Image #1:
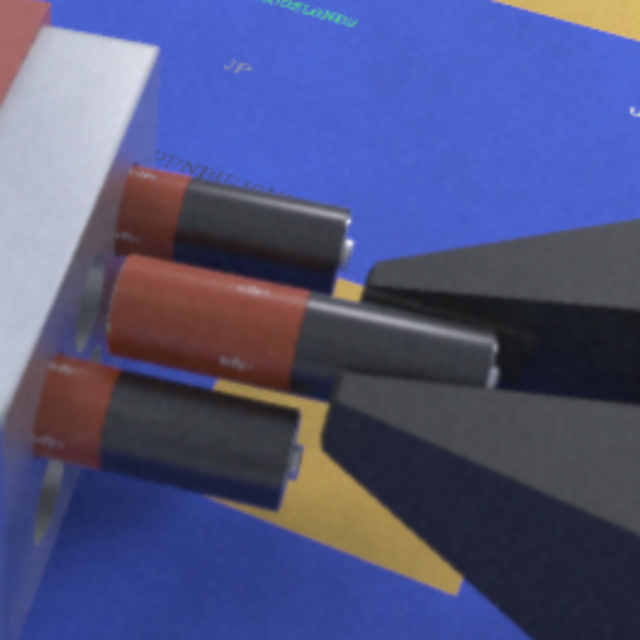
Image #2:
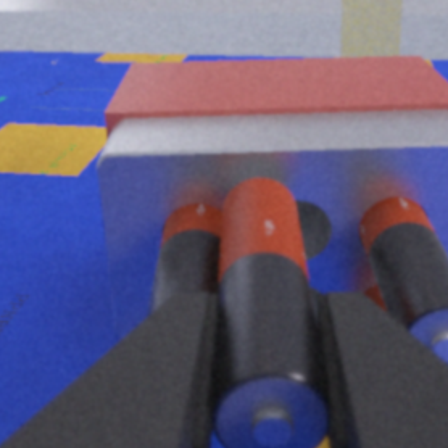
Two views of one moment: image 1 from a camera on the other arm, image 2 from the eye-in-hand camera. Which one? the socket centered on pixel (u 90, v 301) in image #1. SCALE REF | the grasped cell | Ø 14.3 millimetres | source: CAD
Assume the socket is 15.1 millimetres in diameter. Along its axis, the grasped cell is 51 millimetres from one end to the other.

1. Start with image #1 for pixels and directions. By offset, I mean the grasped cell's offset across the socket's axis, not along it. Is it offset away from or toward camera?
Toward
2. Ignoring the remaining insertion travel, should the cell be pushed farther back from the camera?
Yes.
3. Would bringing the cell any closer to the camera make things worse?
Yes
